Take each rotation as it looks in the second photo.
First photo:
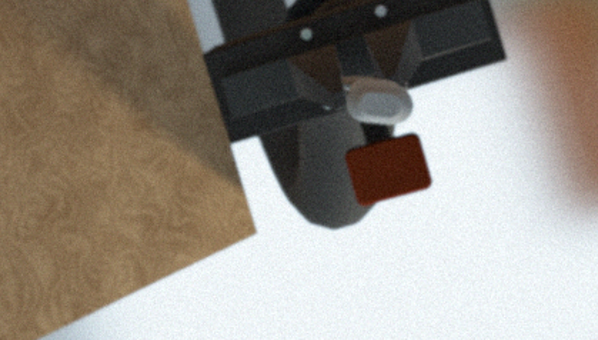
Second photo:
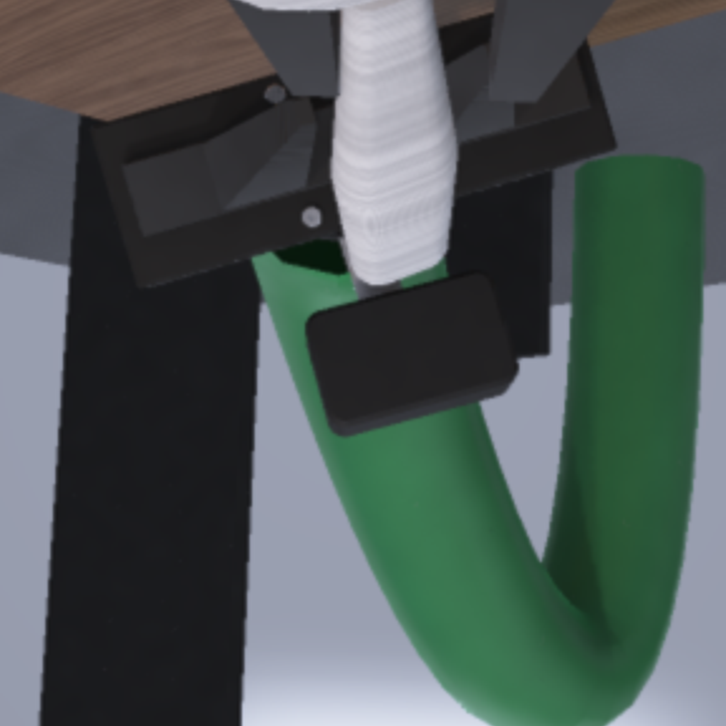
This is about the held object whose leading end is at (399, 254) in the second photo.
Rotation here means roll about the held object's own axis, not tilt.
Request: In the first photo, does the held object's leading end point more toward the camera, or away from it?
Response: toward

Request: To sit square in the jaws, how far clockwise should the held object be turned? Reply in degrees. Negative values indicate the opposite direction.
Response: 23
